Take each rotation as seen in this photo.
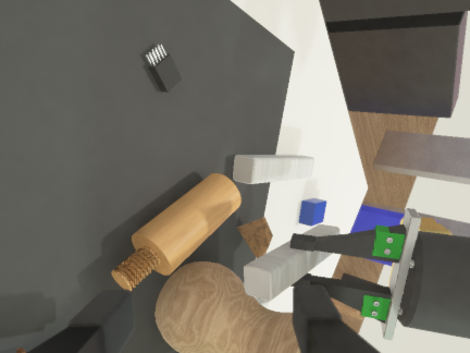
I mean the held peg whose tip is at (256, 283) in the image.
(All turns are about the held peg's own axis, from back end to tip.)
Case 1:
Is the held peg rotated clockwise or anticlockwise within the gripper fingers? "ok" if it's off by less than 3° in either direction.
anticlockwise
